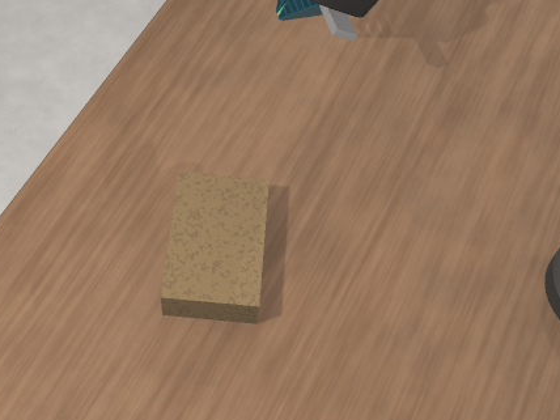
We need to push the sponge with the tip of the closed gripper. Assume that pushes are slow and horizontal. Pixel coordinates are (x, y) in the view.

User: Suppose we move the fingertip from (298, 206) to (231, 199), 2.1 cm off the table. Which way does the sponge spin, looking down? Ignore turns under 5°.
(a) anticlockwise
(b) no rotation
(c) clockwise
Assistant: a
